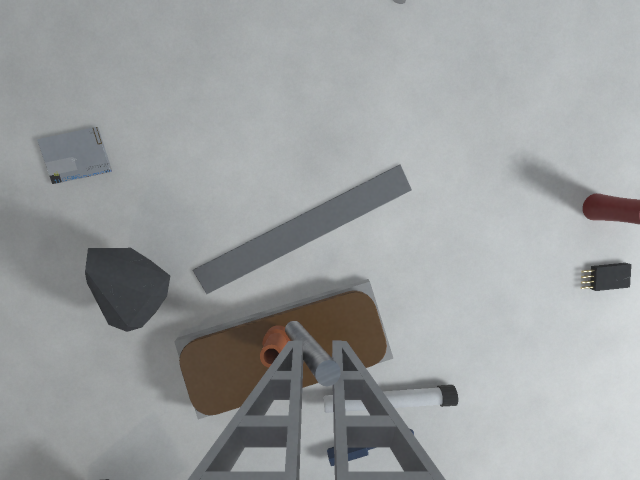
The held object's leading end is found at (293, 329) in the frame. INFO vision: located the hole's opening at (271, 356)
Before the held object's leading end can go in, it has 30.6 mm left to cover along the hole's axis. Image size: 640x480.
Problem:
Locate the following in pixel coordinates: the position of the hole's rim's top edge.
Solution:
(271, 348)
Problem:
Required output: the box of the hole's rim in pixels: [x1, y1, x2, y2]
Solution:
[263, 348, 279, 364]
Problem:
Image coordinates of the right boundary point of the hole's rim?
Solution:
(279, 356)
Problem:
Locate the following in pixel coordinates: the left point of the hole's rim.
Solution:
(263, 356)
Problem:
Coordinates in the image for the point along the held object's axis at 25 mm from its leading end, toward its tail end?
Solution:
(306, 346)
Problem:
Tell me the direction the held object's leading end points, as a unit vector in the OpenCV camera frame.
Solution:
[-0.24, 0.00, 0.97]
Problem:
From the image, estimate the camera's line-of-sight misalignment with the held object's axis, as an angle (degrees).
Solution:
17
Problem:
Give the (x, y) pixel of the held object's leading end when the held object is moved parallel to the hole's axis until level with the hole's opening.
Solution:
(297, 315)
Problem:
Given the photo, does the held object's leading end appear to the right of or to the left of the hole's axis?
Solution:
right
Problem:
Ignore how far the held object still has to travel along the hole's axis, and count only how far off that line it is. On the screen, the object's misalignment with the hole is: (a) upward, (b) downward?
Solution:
(a) upward
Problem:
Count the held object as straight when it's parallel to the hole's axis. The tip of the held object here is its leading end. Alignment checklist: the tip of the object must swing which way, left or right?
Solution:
right
